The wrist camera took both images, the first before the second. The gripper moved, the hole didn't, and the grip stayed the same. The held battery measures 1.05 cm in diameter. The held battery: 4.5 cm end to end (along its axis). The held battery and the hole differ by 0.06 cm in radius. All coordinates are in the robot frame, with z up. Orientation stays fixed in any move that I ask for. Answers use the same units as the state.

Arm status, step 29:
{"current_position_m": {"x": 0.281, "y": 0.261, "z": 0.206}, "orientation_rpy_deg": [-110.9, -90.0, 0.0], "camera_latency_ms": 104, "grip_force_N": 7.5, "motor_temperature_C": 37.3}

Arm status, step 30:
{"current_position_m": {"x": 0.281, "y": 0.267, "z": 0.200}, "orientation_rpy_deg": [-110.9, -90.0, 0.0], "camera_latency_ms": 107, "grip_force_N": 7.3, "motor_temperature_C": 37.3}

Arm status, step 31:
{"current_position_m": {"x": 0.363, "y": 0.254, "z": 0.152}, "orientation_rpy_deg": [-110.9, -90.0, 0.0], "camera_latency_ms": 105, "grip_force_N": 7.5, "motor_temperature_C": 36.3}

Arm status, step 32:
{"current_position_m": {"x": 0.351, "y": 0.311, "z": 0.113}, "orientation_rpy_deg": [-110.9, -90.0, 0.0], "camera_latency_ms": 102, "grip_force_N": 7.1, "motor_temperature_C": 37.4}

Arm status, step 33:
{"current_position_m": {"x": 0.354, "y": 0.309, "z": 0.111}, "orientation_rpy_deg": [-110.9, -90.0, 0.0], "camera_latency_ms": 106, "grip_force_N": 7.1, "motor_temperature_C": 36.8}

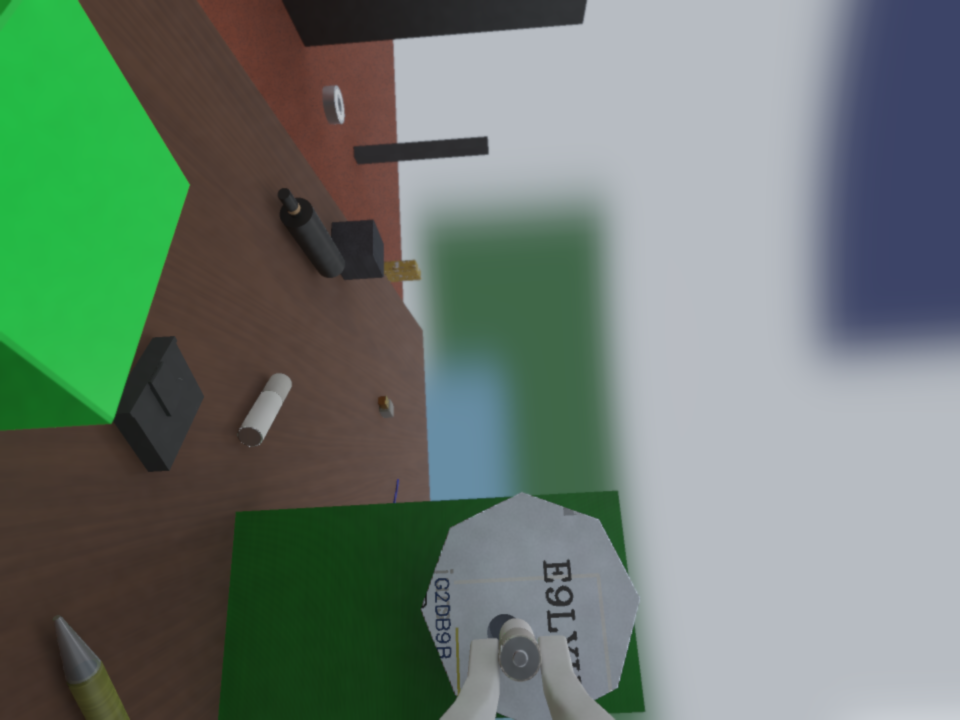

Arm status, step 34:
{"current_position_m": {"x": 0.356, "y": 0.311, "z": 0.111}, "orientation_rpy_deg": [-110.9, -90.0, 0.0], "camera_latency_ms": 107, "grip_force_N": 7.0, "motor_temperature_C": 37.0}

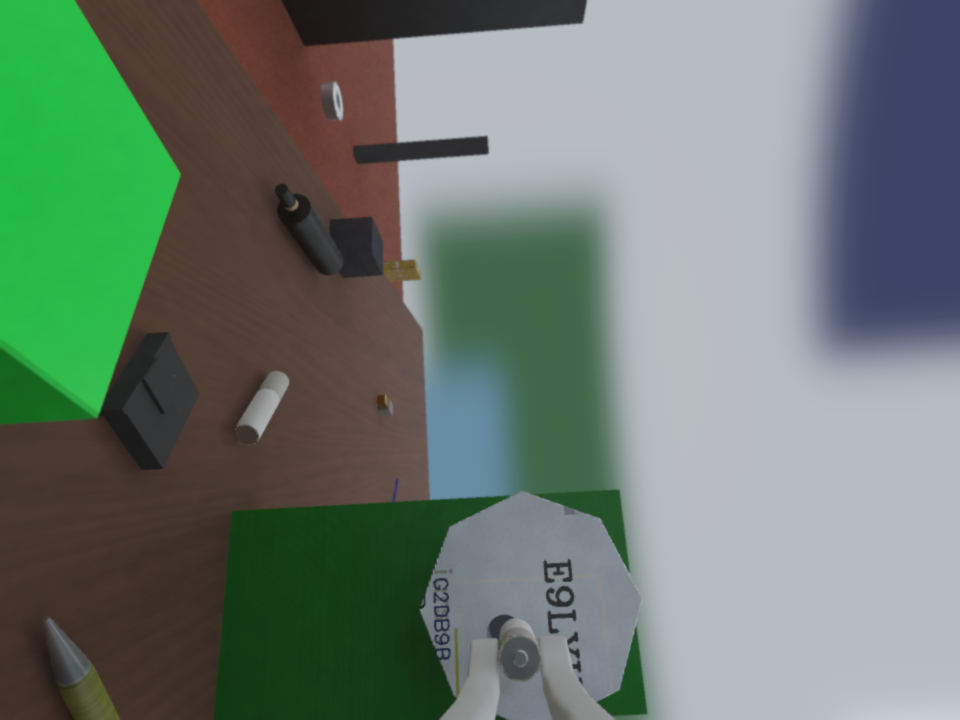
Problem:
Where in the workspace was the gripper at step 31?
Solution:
{"x": 0.363, "y": 0.254, "z": 0.152}
